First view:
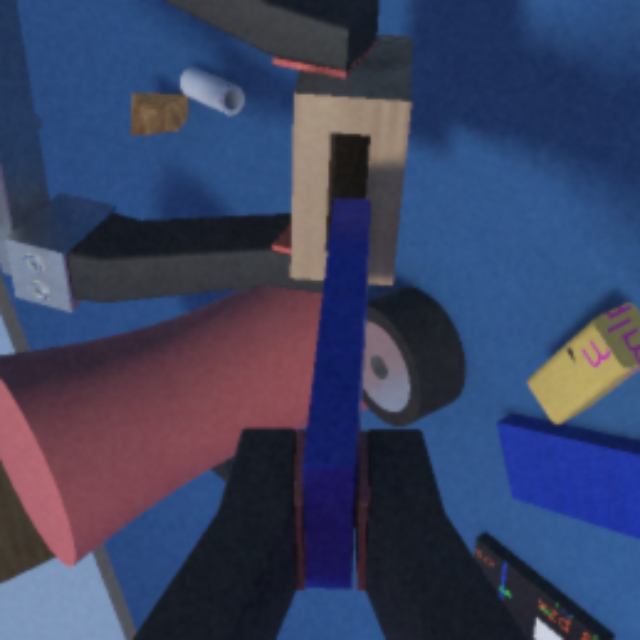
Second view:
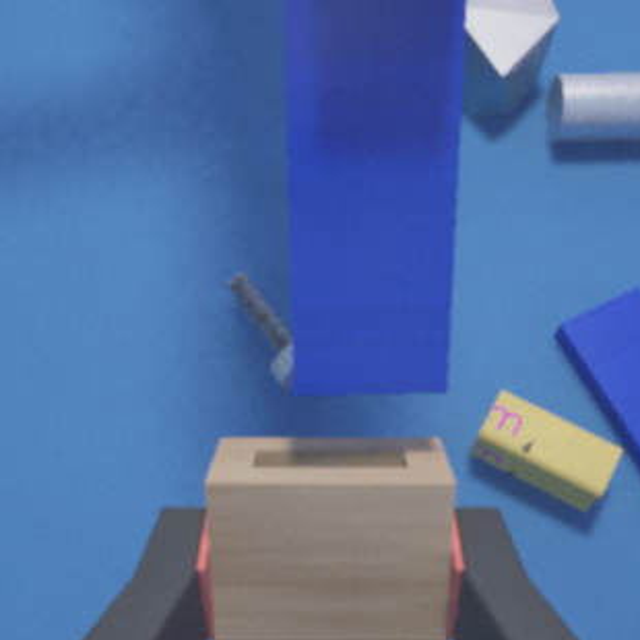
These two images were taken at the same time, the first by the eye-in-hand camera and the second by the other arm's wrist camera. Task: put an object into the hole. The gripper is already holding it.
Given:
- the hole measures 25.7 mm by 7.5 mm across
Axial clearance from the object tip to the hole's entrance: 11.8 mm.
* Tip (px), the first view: (351, 257)
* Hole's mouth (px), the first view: (346, 196)
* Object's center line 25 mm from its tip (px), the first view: (344, 334)
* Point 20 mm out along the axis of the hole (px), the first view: (341, 250)
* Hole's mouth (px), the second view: (330, 459)
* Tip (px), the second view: (368, 389)
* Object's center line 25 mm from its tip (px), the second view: (370, 231)
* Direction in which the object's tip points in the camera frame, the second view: [0.01, 0.92, 0.39]
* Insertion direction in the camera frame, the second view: [0.00, 0.92, 0.40]
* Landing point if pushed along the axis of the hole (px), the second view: (367, 455)
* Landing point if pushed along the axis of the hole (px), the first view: (354, 225)

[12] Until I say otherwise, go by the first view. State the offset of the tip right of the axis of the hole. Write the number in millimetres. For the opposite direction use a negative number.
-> +2.0

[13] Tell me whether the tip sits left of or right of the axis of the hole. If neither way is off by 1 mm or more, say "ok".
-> Right

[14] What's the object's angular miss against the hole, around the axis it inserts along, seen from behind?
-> 2 degrees counterclockwise

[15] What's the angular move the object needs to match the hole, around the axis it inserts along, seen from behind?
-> 2 degrees clockwise

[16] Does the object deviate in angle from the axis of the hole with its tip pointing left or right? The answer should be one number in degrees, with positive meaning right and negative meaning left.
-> 0

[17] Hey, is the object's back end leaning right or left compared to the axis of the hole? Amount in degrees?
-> 0 degrees

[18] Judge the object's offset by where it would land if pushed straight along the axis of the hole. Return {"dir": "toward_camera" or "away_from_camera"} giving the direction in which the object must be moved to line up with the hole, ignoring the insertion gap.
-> {"dir": "toward_camera"}

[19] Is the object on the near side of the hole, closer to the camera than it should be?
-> No

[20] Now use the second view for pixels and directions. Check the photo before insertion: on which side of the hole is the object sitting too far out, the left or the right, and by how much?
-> The right, 6.4 mm

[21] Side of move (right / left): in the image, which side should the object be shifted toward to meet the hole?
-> Left
